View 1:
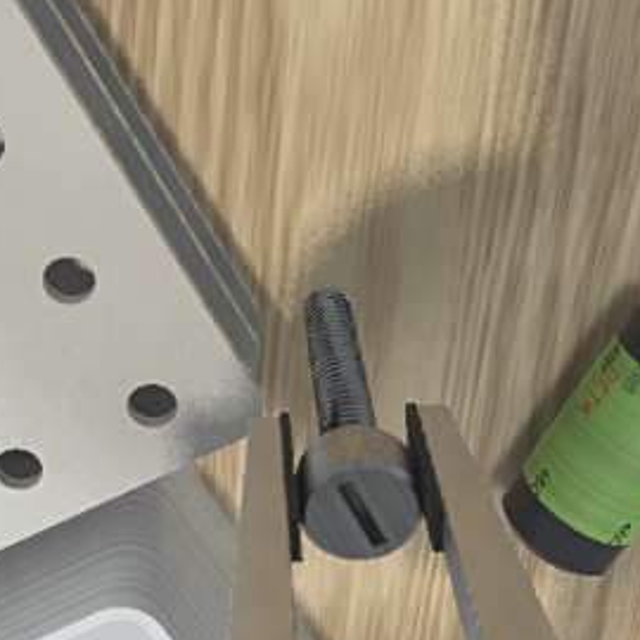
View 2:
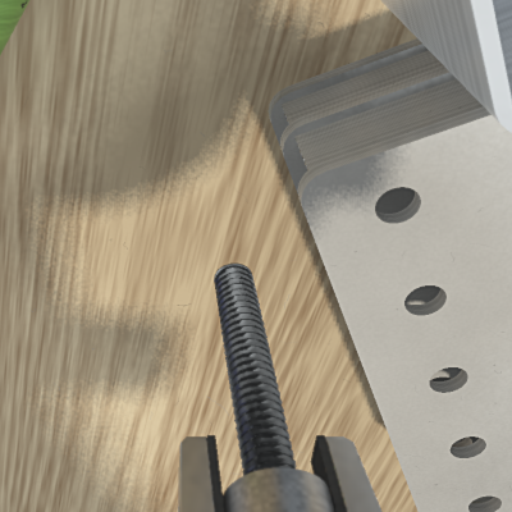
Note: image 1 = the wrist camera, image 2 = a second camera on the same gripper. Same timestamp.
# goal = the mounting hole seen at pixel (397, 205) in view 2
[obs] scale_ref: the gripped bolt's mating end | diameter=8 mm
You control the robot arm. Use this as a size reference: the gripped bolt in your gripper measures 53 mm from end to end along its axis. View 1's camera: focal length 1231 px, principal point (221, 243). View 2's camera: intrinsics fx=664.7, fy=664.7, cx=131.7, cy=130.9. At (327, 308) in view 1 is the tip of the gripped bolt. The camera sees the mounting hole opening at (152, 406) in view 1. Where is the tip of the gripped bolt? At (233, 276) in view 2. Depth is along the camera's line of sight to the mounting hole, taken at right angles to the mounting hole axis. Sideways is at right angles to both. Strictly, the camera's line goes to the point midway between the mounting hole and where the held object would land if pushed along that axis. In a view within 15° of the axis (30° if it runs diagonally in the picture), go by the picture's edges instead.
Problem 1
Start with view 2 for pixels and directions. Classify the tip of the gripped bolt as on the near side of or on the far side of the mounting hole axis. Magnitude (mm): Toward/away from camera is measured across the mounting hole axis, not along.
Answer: 3.7 mm to the far side

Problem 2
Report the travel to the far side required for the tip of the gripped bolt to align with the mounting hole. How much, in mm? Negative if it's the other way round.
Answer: -3.7

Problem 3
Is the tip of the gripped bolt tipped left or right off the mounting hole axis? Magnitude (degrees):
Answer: 0.0°

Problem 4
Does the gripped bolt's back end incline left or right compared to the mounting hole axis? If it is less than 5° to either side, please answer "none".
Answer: none

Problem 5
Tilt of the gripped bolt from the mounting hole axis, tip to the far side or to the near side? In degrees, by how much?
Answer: 0.0°

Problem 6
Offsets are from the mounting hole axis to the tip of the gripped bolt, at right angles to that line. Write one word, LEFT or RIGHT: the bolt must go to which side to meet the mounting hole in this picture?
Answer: RIGHT

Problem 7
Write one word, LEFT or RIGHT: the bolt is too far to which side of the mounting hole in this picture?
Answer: LEFT
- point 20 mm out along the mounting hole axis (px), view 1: (145, 476)
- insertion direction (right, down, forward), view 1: [0.00, -0.42, 0.91]
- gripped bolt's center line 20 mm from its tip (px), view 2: (248, 356)
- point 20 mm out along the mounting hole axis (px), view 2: (440, 279)
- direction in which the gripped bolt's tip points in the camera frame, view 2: [0.00, -0.50, 0.86]
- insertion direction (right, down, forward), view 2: [0.00, -0.50, 0.86]
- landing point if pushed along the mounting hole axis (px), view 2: (232, 272)
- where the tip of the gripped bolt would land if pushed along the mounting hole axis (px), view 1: (326, 304)
